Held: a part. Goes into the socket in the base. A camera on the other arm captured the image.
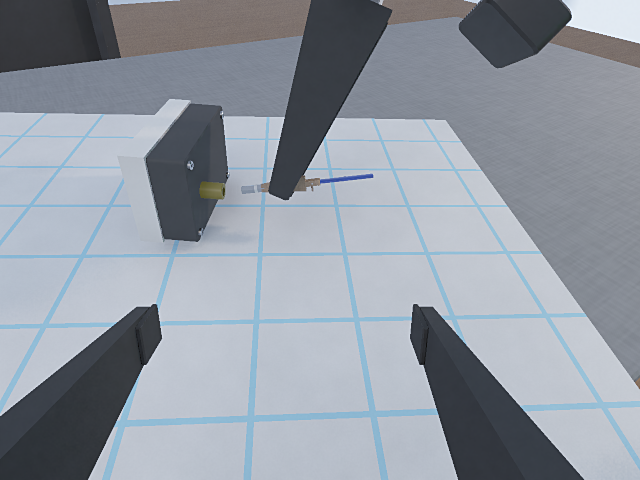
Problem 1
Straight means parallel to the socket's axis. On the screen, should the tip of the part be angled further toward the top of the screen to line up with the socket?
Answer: Yes
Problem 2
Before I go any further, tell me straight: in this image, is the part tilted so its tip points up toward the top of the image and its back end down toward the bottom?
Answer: No
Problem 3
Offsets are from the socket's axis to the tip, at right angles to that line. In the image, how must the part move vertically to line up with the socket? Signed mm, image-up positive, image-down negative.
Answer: -1.8 mm
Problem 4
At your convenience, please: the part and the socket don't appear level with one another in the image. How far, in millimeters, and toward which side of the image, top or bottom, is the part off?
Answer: Toward the top, 1.8 mm
